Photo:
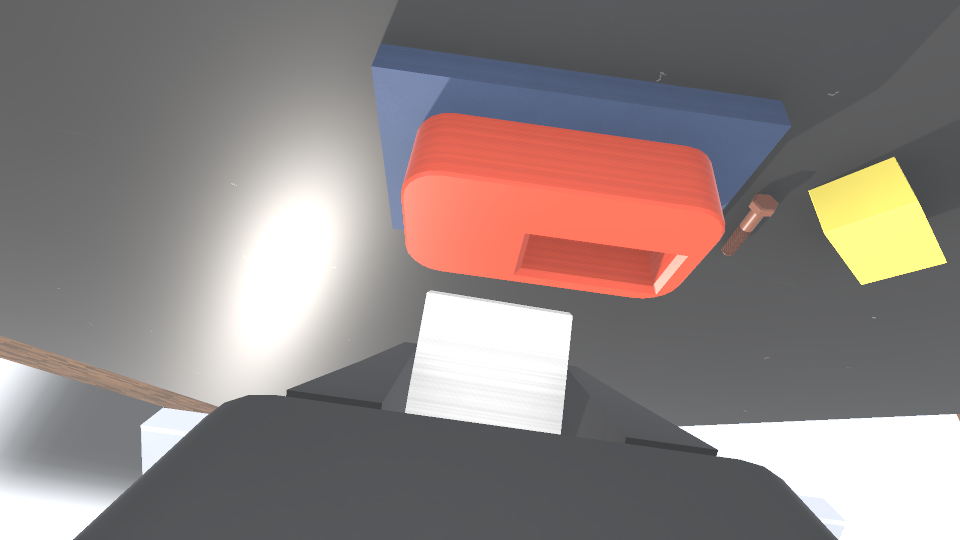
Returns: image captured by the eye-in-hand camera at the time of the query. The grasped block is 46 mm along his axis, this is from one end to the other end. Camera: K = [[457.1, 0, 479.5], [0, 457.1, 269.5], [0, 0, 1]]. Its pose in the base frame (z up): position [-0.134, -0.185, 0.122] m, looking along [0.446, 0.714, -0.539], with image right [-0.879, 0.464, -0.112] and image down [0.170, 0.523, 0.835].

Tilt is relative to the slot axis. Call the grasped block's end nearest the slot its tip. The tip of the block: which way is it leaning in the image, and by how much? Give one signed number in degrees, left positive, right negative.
-4°
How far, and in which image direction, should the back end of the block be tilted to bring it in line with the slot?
4° to the right
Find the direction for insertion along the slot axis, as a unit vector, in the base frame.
[0.00, 0.00, -1.00]
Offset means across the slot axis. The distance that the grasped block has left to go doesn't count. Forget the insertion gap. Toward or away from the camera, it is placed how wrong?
Too much toward the camera
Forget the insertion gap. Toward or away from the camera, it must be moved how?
Away from the camera
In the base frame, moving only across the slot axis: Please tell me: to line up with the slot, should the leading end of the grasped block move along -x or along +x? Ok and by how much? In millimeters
22.2 mm -x
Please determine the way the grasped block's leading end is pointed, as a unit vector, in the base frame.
[-0.18, -0.25, -0.95]
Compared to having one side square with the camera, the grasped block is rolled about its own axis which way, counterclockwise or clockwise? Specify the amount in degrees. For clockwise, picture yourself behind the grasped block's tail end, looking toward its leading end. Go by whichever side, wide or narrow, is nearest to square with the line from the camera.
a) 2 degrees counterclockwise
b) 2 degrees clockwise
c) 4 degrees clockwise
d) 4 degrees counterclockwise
c
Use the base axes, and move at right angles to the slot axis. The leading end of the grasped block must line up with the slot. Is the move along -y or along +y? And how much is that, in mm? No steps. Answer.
22.6 mm +y
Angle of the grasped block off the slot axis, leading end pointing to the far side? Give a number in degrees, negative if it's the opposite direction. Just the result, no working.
-18
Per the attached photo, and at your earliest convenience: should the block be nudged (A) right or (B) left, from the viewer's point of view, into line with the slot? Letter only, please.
A
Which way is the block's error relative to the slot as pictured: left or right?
Left
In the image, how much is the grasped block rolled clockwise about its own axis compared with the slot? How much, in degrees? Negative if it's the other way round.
1
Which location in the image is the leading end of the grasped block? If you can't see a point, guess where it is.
(498, 305)
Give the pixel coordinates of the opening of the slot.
(595, 266)
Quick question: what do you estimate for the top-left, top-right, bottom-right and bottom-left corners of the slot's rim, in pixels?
(530, 238), (678, 258), (652, 291), (520, 272)
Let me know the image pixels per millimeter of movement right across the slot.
3.1
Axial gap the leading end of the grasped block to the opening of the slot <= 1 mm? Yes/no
No
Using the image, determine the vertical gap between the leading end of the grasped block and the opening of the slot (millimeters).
23.3
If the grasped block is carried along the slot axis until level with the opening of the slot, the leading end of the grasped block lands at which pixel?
(504, 240)
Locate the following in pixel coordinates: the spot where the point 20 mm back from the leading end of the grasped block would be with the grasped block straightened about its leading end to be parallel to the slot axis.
(491, 371)
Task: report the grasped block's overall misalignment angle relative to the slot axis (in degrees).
18
